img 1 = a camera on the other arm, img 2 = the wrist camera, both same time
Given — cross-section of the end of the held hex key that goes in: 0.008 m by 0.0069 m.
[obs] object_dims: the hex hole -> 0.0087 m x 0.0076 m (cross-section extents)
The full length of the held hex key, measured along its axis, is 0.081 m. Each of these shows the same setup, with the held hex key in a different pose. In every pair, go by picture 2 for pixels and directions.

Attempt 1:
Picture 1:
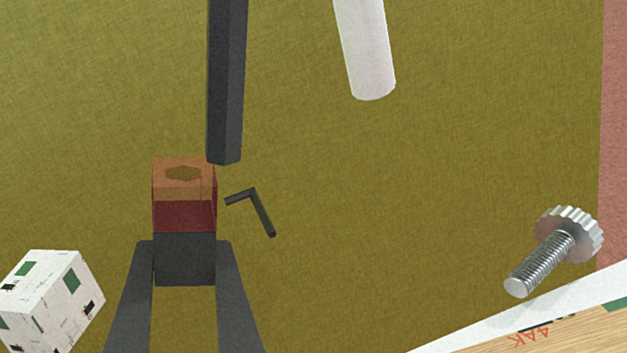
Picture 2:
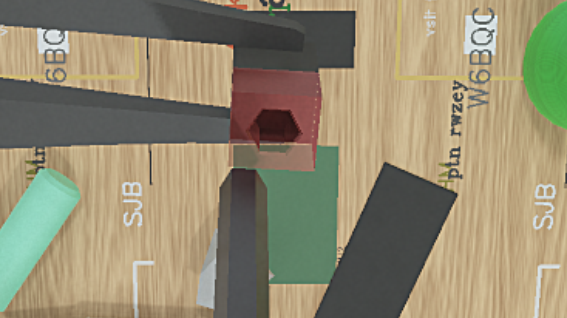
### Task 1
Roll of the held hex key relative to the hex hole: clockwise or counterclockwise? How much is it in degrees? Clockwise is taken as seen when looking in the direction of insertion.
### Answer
2.6° counterclockwise
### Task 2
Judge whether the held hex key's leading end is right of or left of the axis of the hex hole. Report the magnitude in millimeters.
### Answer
5.3 mm left
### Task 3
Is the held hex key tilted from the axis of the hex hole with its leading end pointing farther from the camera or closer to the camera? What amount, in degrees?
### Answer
0.0°
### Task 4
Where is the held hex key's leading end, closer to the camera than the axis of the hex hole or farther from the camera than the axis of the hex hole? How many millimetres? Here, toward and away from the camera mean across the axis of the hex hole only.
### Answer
7.5 mm farther
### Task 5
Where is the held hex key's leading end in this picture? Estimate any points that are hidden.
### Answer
(243, 185)
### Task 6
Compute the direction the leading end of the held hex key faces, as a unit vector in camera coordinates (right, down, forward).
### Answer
[0.00, -0.60, 0.80]

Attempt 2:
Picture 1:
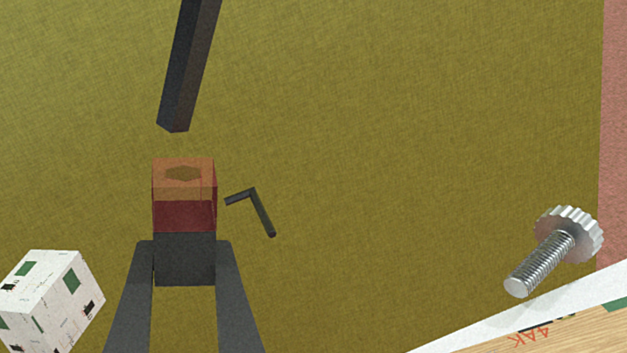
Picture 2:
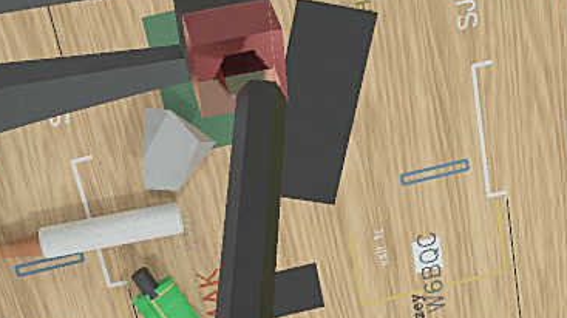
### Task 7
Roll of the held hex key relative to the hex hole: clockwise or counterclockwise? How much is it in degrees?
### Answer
7.2° clockwise
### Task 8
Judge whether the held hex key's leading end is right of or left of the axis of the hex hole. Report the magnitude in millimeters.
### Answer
1.9 mm right
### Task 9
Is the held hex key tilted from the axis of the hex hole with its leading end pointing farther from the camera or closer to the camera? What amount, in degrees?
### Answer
7.9° closer
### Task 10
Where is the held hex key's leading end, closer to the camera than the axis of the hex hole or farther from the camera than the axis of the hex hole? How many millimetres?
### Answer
1.8 mm closer
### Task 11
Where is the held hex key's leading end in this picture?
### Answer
(261, 94)
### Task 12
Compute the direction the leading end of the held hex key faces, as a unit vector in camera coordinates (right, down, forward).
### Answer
[0.06, -0.85, 0.52]
